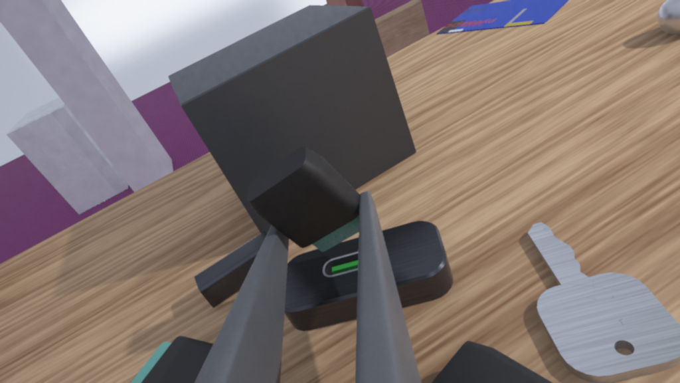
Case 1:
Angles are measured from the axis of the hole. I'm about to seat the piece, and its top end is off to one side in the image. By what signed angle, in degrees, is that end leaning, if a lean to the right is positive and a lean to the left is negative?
-18°

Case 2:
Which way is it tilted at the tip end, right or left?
right

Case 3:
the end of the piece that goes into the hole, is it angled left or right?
right

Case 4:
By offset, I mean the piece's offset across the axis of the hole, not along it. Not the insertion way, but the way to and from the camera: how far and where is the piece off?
4 mm too far from the camera

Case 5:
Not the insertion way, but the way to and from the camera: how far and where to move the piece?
4 mm closer to the camera

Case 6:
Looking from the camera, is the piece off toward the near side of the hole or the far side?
Far side

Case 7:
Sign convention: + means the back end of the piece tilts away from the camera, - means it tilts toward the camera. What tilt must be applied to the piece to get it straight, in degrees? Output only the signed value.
+2

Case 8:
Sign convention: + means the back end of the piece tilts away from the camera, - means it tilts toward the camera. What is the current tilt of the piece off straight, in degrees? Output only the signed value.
-2

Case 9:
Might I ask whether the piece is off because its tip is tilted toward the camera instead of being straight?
No
